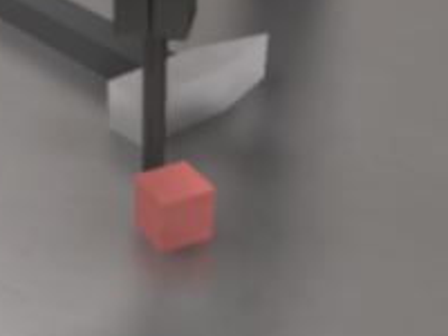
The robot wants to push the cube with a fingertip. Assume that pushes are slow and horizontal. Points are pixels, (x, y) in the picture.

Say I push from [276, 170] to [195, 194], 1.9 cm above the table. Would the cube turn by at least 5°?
Yes
